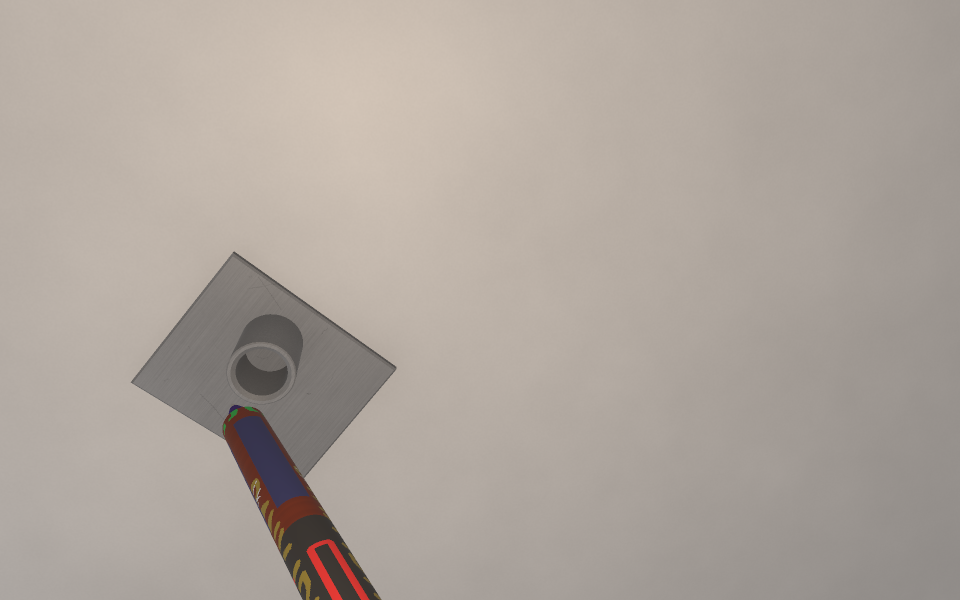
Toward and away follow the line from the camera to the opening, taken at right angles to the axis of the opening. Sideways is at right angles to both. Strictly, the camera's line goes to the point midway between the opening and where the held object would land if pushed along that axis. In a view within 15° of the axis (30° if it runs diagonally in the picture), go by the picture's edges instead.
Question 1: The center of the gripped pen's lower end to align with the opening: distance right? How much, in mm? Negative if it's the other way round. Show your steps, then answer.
Leading end at [232, 405], opening at [261, 374]
Gap along the axis ≈ 25.2 mm
Pushed straight in, it lands at [247, 369]
Its miss has a component of 14.8 px left
Scale that way ≈ 3.39 px/mm
Offset = 14.8 / 3.39 = 4.4 mm
So: +4.4
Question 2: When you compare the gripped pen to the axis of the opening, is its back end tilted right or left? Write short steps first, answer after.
Leading end at [232, 405]
50 mm back along its center line: [282, 494]
If it were straight, that would be at [189, 513]
The difference has a component of 80.9 px right
At about 4.99 px/mm, that's 80.9 / 4.99 = 16.2 mm
Its back end leans asin(16.2 / 50) = 19° that way, so its leading end points left
So: Right
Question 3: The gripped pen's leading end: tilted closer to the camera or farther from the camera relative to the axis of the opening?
Farther
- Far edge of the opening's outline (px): [253, 396]
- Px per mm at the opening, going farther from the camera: 3.0
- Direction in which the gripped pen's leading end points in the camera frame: [-0.51, -0.25, 0.83]
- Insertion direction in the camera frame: [-0.16, -0.29, 0.94]
